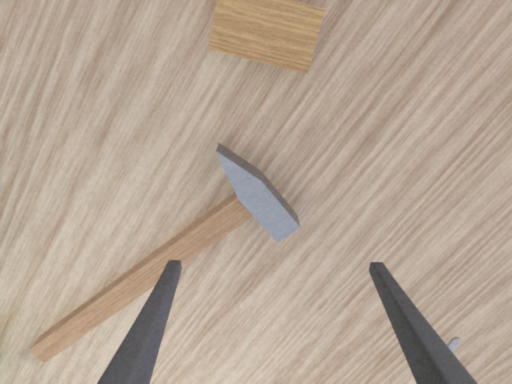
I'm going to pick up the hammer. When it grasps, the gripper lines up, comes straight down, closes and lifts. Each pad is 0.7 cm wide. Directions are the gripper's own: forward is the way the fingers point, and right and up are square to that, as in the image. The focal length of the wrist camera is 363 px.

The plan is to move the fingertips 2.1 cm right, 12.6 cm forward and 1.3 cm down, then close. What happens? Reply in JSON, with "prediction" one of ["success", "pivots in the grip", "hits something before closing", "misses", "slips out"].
{"prediction": "hits something before closing"}

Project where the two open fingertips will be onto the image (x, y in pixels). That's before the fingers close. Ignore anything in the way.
(240, 185) and (347, 186)

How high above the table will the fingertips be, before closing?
0.6 cm
